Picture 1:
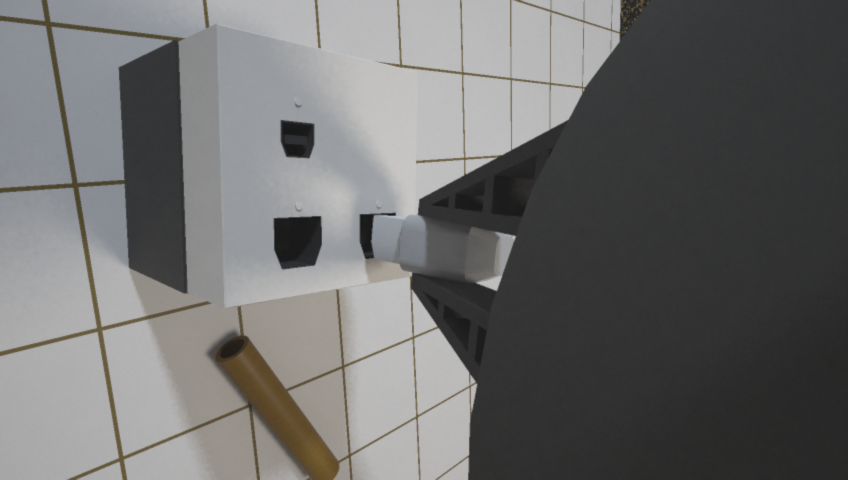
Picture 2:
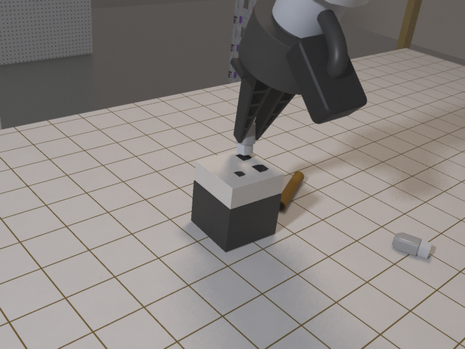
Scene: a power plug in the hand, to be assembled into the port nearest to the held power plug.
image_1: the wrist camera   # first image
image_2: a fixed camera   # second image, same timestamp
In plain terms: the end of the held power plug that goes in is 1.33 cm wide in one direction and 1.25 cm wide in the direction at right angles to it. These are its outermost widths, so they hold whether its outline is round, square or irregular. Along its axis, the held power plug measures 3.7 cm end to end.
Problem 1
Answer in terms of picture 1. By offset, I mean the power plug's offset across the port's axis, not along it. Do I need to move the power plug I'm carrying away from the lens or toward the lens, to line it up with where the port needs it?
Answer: I need to move it away from the lens.
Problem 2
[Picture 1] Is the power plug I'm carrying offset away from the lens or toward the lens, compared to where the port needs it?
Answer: It's offset toward the lens.
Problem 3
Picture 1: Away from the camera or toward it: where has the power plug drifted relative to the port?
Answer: Toward it
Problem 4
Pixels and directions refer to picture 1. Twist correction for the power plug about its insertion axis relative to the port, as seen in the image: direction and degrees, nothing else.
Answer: counterclockwise 4°
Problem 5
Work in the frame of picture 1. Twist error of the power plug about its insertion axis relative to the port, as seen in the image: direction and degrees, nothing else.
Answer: clockwise 4°
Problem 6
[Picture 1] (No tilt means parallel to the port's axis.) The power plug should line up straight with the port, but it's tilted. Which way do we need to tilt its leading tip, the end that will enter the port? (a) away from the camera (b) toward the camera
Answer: a
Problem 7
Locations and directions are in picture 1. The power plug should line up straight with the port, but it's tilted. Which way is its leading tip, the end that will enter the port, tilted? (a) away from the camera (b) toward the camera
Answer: b
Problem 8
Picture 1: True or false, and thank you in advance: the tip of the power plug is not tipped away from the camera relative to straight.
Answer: True
